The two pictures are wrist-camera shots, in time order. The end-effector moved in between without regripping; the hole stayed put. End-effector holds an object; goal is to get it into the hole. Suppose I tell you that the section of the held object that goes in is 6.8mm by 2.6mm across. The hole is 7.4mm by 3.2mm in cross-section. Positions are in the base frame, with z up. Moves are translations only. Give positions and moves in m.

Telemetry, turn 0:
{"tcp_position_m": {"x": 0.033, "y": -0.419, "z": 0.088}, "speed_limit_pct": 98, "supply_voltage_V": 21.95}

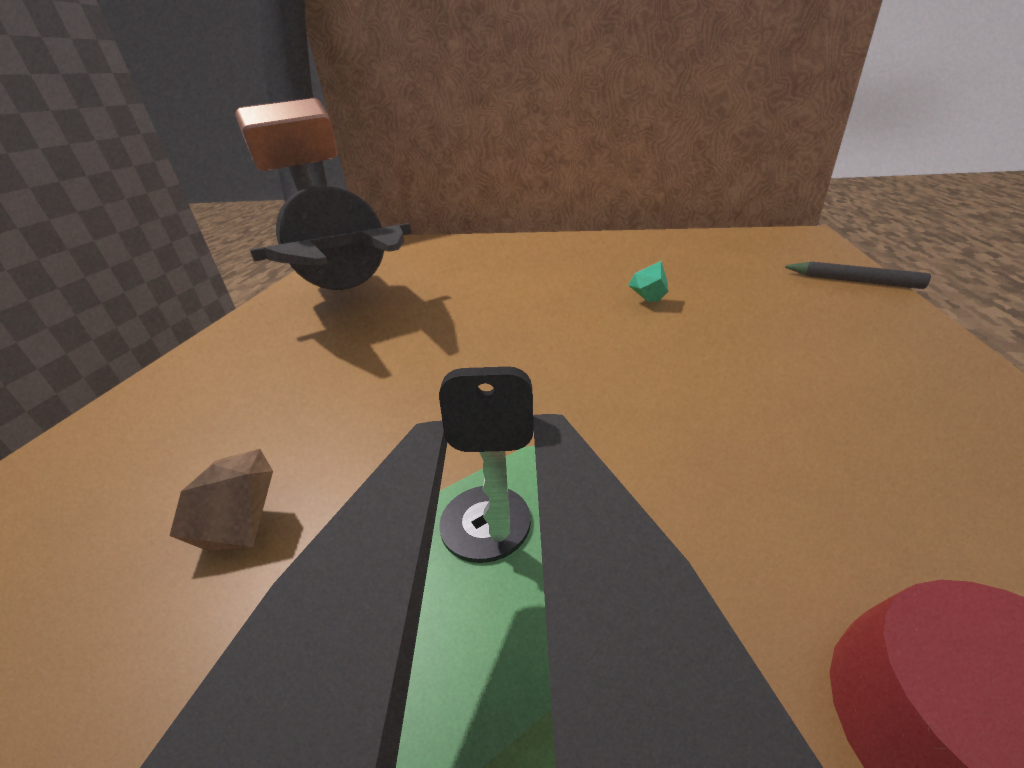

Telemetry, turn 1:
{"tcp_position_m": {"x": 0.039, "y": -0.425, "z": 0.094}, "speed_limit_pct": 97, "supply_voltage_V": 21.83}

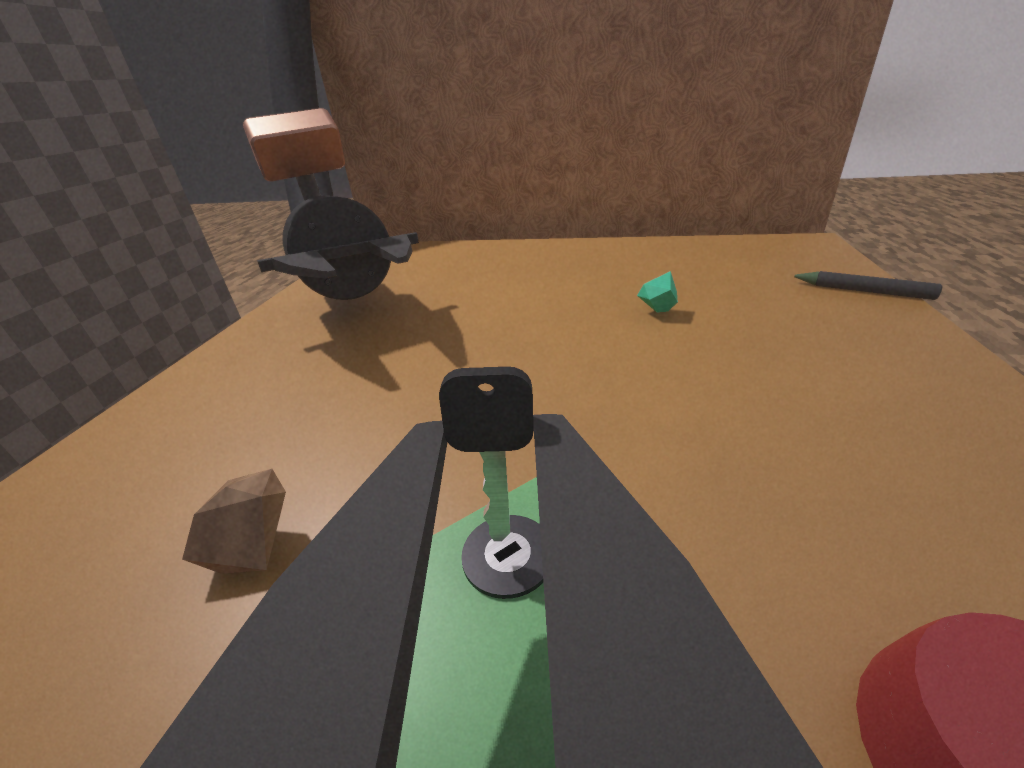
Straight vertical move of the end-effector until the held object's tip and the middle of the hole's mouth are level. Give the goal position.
{"x": 0.039, "y": -0.425, "z": 0.086}
